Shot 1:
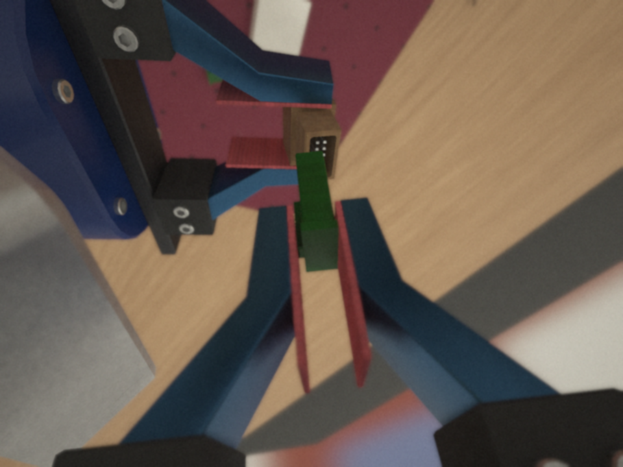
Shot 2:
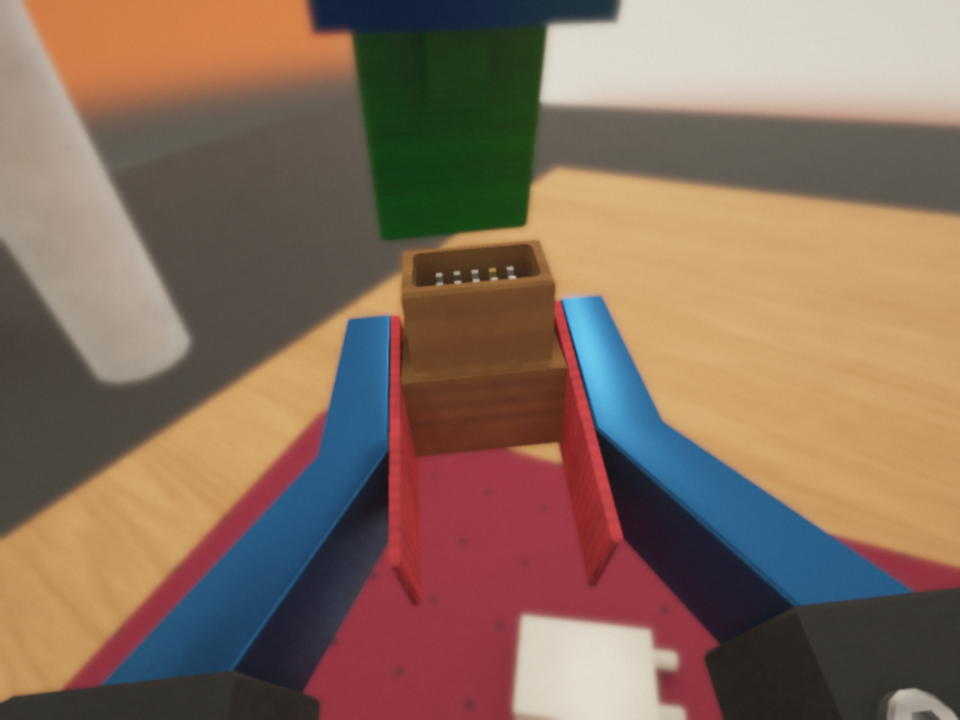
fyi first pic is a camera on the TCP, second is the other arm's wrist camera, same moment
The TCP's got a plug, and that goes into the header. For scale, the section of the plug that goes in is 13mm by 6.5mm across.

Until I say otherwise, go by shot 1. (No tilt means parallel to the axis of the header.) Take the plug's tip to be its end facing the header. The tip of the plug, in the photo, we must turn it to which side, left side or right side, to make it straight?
left
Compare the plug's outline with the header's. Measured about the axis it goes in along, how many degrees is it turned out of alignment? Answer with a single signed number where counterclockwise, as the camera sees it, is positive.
+7 degrees
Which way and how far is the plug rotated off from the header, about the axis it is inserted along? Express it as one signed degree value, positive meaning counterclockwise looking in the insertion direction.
+7°
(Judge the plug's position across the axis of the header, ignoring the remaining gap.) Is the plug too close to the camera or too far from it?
Too close
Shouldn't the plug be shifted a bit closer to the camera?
No
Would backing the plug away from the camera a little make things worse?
No
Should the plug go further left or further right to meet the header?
right
